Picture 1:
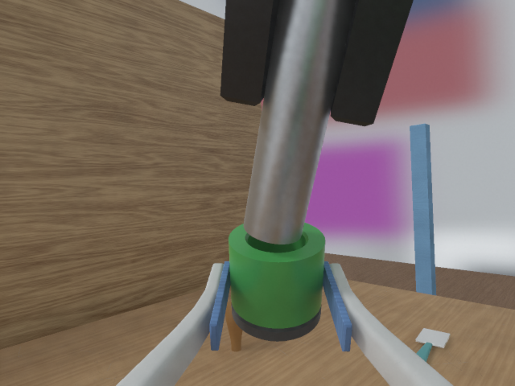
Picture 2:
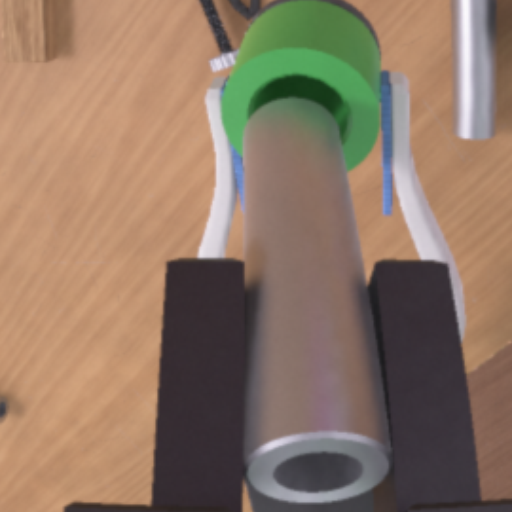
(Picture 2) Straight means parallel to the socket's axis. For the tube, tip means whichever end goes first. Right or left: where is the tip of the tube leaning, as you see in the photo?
left
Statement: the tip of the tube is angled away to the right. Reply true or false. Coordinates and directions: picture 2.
false
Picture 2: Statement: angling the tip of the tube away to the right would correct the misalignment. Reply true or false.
true
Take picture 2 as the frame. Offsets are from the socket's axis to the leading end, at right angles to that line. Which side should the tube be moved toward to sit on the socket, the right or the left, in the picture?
right
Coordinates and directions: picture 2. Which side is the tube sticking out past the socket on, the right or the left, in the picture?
left
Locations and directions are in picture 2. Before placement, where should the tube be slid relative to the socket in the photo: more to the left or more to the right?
It should be slid more to the right.
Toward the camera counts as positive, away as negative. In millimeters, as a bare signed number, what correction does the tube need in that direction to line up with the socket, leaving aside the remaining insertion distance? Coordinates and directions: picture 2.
2.5
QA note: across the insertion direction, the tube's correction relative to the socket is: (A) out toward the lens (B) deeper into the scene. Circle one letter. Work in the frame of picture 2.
A
